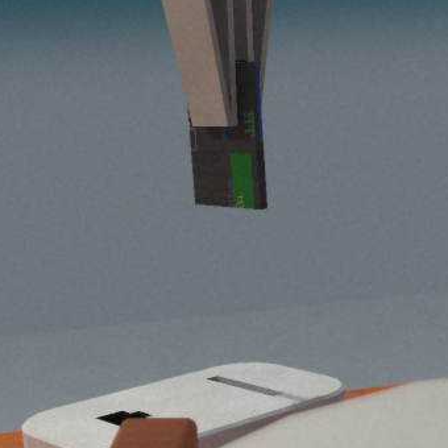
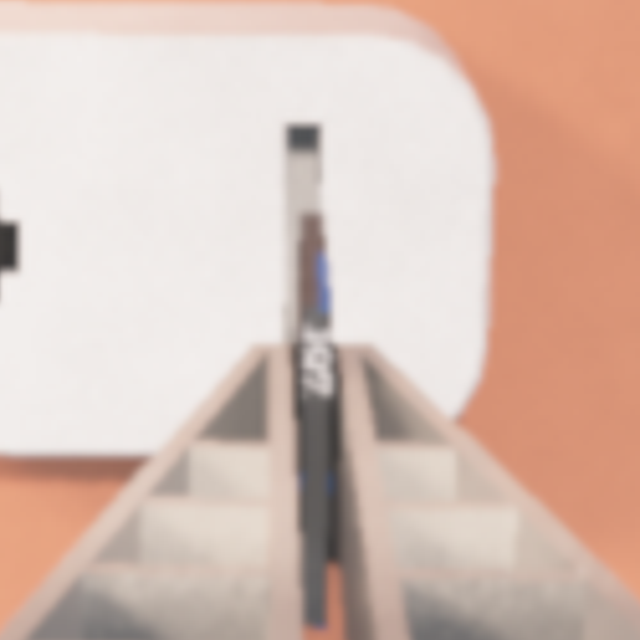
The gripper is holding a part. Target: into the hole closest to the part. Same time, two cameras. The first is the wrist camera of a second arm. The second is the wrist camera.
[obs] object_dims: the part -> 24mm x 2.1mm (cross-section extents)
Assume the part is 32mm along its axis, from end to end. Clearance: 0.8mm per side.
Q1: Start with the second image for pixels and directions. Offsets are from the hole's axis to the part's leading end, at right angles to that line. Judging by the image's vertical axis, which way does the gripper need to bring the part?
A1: Down
